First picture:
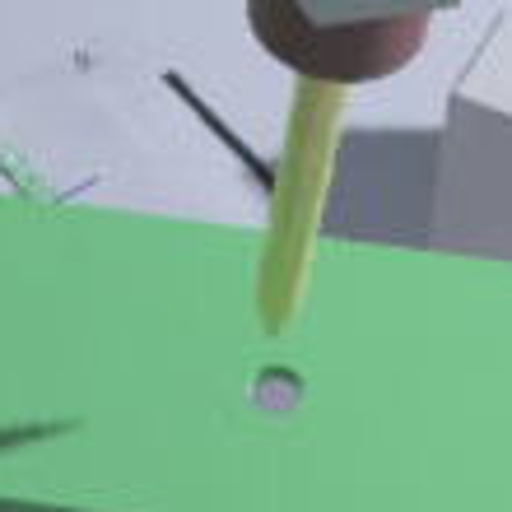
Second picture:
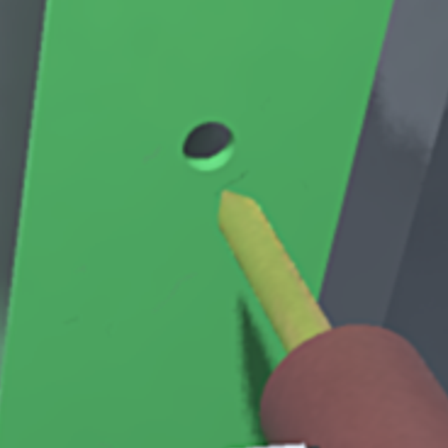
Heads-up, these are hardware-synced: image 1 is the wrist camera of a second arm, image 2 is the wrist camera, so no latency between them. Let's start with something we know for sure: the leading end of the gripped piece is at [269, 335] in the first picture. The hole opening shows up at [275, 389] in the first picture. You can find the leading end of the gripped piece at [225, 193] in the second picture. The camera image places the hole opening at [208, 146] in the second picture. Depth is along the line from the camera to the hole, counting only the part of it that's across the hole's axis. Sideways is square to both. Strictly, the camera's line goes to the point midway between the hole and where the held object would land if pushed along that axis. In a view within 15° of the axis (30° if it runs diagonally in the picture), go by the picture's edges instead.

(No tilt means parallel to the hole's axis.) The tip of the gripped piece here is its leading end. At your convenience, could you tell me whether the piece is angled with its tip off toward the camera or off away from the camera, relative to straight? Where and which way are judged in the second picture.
Away

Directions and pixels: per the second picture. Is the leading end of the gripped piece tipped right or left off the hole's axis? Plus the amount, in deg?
left, 3°

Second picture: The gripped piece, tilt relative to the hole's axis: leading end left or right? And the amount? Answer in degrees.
left, 3°

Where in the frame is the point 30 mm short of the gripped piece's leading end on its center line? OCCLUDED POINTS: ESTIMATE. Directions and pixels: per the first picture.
[325, 67]

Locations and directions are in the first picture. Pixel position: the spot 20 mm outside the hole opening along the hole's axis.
[279, 228]

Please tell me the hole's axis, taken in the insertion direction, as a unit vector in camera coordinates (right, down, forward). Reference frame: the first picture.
[0.01, 0.61, 0.79]

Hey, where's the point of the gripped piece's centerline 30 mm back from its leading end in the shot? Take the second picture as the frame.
[323, 365]

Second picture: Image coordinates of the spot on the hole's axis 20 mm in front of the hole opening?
[258, 269]

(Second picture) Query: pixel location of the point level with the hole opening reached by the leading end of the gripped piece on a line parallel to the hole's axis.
[208, 152]

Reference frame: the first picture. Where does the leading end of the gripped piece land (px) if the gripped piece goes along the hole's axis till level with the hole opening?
[268, 389]
